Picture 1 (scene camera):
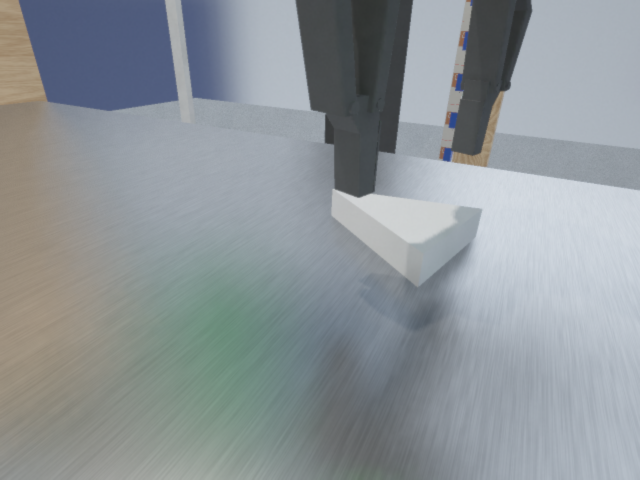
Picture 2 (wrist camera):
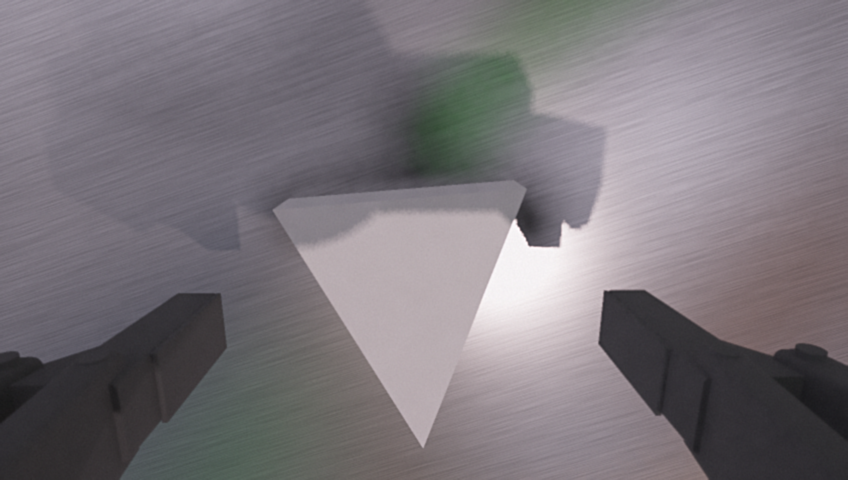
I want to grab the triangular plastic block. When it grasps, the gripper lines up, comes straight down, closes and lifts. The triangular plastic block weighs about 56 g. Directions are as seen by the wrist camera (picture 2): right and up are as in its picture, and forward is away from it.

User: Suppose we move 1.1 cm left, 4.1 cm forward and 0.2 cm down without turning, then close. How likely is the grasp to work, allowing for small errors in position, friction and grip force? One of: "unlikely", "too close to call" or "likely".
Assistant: likely

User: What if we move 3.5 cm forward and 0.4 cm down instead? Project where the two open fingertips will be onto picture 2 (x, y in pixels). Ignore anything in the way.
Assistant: [269, 315] and [561, 312]

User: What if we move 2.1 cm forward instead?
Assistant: [253, 308] and [574, 306]

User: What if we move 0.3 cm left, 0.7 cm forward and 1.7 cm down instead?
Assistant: [223, 378] and [579, 374]
